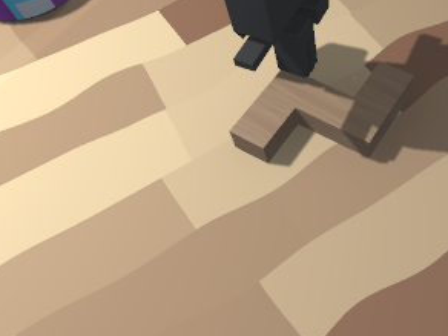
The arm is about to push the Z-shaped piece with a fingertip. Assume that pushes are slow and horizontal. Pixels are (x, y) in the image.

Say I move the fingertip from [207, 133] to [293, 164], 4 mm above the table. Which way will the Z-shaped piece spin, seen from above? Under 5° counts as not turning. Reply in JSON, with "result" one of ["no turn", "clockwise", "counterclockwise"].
{"result": "counterclockwise"}
